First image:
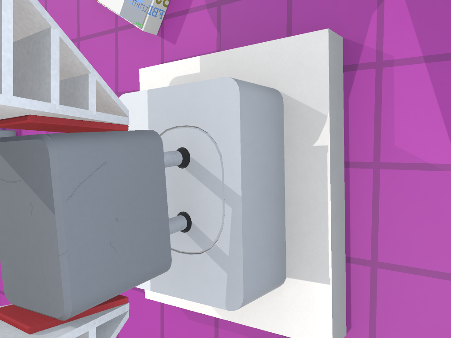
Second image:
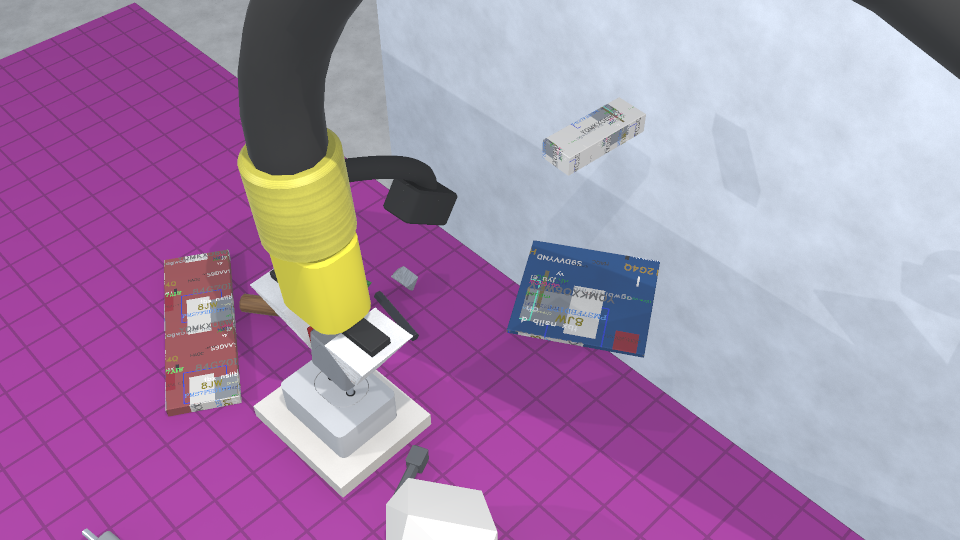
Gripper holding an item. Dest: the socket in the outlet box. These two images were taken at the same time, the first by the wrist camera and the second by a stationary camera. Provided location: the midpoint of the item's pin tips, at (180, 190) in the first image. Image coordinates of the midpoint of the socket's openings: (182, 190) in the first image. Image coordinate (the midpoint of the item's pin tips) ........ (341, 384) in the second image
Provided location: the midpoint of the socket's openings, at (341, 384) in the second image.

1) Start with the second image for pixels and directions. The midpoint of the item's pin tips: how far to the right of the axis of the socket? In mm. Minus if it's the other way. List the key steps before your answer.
Leading end at (341, 384), socket at (341, 384)
Gap along the axis ≈ 1.0 mm
Pushed straight in, it lands at (341, 385)
Its miss has a component of 0.3 px to the left
Scale that way ≈ 1.51 px/mm
Offset = 0.3 / 1.51 = 0.2 mm
Answer: -0.2
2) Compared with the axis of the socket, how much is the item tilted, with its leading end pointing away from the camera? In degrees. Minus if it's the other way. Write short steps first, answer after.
Leading end at (341, 384)
10 mm back along its center line: (340, 375)
If it were straight, that would be at (339, 375)
The difference has a component of 0.4 px nearer to the camera
At about 1.18 px/mm, that's 0.4 / 1.18 = 0.3 mm
Its tail end leans asin(0.3 / 10) = 2° that way, so its leading end points further from the camera
Answer: 2
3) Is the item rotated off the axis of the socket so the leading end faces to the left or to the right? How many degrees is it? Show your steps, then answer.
Leading end at (341, 384)
10 mm back along its center line: (340, 375)
If it were straight, that would be at (339, 375)
The difference has a component of 1.4 px to the right
At about 1.53 px/mm, that's 1.4 / 1.53 = 0.9 mm
Its tail end leans asin(0.9 / 10) = 5° that way, so its leading end points to the left
Answer: 5 deg left
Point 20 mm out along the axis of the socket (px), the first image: (130, 195)
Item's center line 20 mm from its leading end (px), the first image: (130, 202)
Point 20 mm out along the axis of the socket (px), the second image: (338, 366)
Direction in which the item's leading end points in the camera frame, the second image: [-0.08, 0.67, 0.73]
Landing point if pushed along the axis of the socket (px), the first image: (182, 190)
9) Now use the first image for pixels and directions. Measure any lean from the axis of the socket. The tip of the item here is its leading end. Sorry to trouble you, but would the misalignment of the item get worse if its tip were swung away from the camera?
Yes
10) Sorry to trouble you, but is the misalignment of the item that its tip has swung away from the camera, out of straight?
Yes
